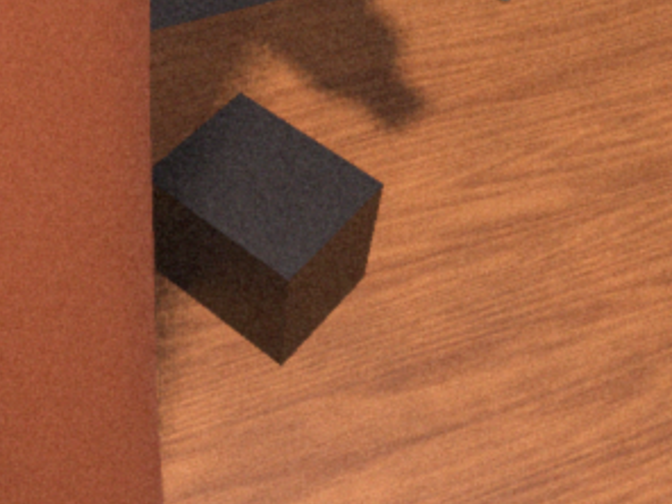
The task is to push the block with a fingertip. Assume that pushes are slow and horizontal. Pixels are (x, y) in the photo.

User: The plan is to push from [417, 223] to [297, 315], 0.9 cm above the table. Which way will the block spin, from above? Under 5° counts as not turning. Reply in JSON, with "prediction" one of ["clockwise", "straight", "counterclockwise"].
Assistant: {"prediction": "clockwise"}
